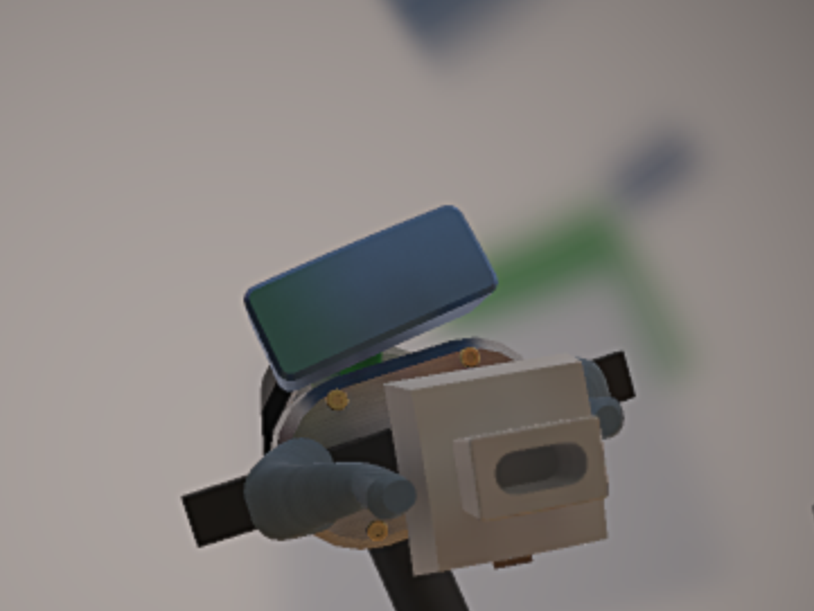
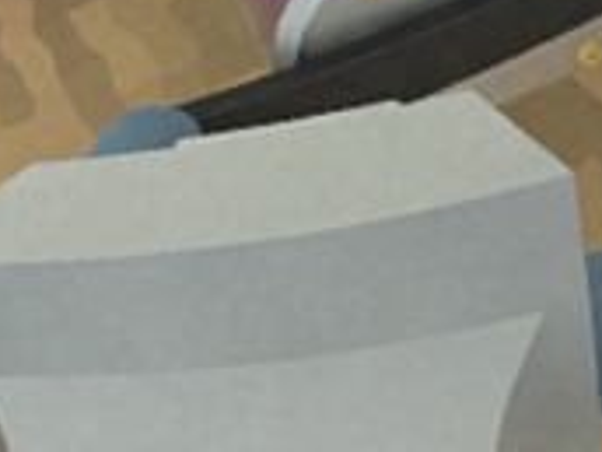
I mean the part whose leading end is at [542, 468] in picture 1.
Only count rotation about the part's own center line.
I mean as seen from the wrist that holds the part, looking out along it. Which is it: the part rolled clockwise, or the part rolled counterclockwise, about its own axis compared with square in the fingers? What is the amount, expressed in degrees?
8.7° counterclockwise
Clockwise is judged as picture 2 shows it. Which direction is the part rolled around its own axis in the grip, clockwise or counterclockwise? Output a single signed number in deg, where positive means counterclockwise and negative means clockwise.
+8.7
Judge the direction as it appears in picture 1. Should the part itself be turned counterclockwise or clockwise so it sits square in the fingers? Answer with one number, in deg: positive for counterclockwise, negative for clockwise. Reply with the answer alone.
+8.7
